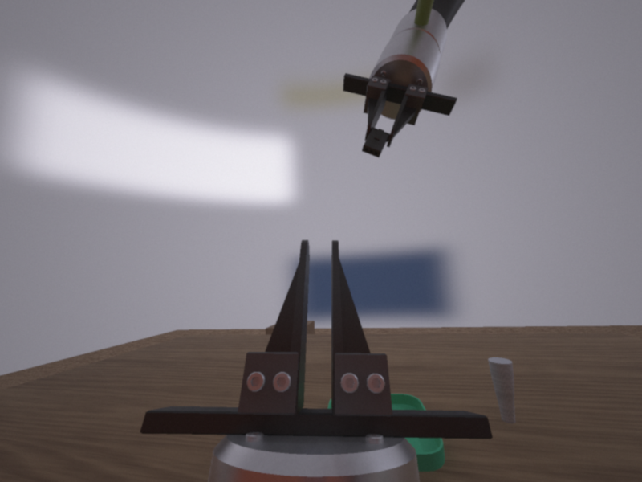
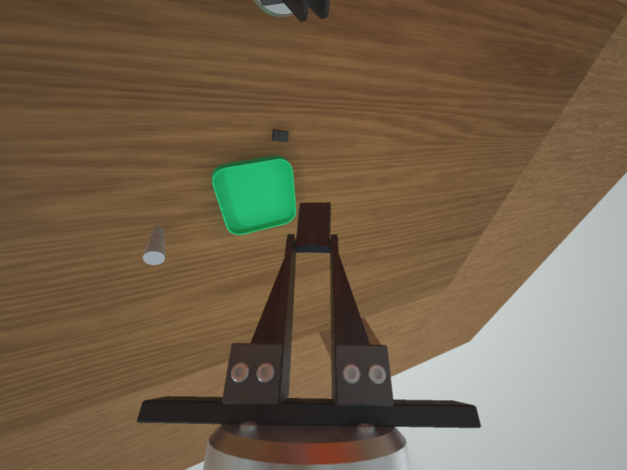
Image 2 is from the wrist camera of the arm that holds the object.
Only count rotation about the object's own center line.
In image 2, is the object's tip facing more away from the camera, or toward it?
away
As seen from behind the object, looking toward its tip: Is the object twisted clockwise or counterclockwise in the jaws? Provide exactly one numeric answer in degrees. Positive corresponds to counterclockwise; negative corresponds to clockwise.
+5.7
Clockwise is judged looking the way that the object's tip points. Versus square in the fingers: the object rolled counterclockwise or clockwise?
counterclockwise
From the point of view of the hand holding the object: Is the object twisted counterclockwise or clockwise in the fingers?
counterclockwise
